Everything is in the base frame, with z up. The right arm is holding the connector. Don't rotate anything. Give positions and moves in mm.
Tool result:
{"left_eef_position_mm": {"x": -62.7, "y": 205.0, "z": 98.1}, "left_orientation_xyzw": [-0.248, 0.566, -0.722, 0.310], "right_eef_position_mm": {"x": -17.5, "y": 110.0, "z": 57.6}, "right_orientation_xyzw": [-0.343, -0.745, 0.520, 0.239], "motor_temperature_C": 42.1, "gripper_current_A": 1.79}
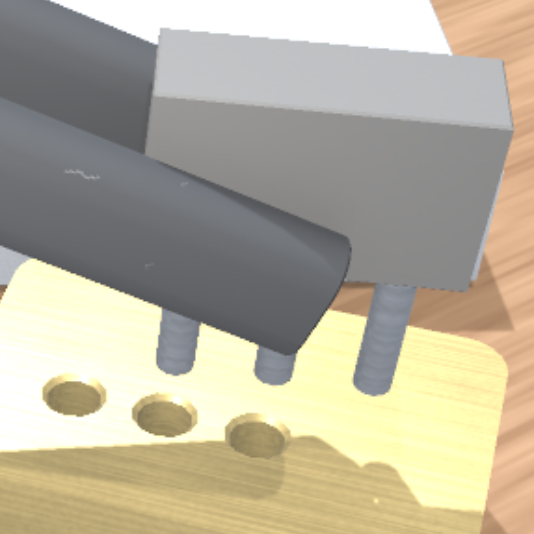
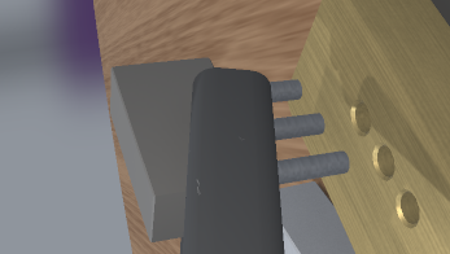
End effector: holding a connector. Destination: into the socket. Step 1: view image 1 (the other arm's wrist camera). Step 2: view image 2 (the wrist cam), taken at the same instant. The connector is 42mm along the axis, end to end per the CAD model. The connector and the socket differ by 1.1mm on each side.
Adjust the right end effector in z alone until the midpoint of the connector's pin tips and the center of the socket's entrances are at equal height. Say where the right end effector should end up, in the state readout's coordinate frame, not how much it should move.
{"x": -17.5, "y": 110.0, "z": 47.3}

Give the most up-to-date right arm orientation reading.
[-0.343, -0.745, 0.520, 0.239]
